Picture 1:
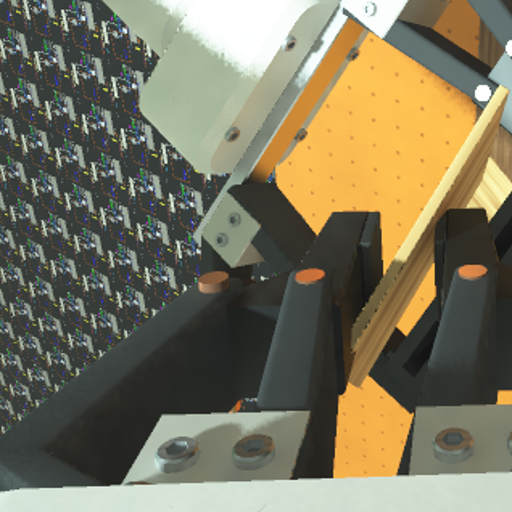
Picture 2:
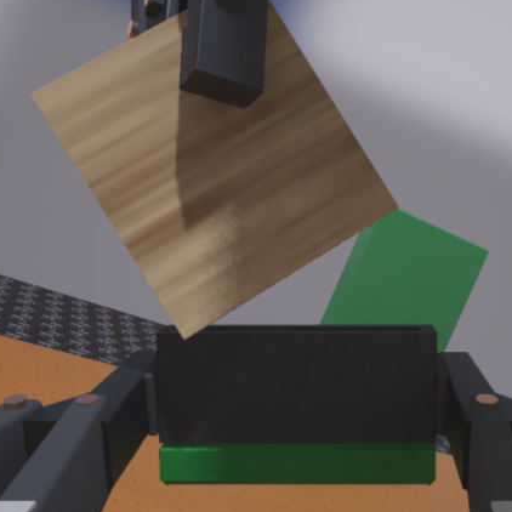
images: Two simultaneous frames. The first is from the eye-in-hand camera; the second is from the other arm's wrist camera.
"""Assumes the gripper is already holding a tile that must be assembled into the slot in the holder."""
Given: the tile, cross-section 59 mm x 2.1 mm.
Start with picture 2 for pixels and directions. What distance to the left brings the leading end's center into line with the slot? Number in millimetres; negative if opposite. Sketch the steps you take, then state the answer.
Leading end at [294, 272], slot at [298, 328]
Gap along the axis ≈ 15.5 mm
Pushed straight in, it lands at [295, 336]
Its miss has a component of 3.6 px to the left
Scale that way ≈ 4.08 px/mm
Offset = 3.6 / 4.08 = 0.9 mm
Final answer: -0.9
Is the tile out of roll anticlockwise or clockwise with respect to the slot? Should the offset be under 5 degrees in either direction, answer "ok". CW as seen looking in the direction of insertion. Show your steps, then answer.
Across its leading end, its midline runs from [186, 338] to [396, 208]
Matched to the slot, that would run from [190, 336] to [399, 206]
So it's rolled about 9° anticlockwise
Final answer: anticlockwise
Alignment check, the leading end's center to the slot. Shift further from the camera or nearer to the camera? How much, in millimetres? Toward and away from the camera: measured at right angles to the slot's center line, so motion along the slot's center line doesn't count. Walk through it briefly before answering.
Picture 2: leading end at [294, 272], slot at [298, 328]
Picture 1: leading end at [419, 277], slot at [470, 287]
Let g be the gap along the axis, d the offset away from picture 2's camera, and s the offset to the right in picture 2
s ≈ -0.9 mm
In picture 2 it looks 13.3 mm out along the axis: 0.98 g + 0.19 d = 13.3
In picture 1 it looks -9.4 mm across the axis (down is positive): 0.94 d + 0.35 s = -9.4
Solving: g = 15.4 mm, d = -9.7 mm
Final answer: 9.7 mm further
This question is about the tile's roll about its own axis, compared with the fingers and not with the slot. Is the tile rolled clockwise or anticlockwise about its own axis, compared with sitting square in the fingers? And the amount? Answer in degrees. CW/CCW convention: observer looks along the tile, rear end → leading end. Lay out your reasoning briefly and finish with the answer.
Across its leading end, its midline runs from [186, 338] to [396, 208]
Square in the fingers, that would run from [193, 331] to [373, 225]
So it's rolled about 31° clockwise
Final answer: 31 degrees clockwise
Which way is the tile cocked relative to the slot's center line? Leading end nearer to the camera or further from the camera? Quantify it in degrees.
8 degrees nearer
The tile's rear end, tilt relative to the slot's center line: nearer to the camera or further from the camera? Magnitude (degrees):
8 degrees further
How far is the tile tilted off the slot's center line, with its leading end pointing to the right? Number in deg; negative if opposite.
+31
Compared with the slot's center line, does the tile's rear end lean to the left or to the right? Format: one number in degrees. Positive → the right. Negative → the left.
-31
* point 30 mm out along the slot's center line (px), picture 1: [427, 319]
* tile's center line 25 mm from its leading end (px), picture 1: [421, 260]
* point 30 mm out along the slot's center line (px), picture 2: [297, 210]
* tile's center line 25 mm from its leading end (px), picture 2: [238, 182]
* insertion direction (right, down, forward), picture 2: [0.00, 1.00, 0.09]
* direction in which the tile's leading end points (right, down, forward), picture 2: [0.53, 0.85, 0.00]
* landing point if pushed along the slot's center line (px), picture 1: [442, 263]
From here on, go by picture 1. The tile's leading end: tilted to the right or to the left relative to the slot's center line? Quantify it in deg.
22 degrees left
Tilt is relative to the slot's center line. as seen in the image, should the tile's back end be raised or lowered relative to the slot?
it should be lowered.
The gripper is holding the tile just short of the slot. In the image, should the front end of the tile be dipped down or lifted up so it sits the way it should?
up
